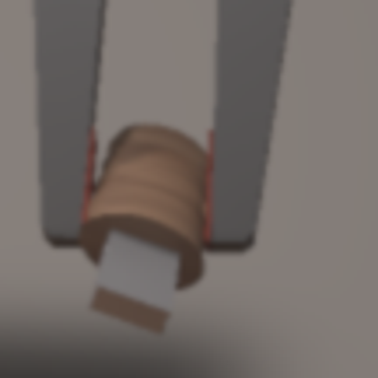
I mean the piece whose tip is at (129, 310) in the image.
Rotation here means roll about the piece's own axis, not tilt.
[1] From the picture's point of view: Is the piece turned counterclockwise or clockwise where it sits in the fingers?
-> Clockwise
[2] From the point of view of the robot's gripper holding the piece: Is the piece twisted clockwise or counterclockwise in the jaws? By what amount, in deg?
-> Counterclockwise, 20°
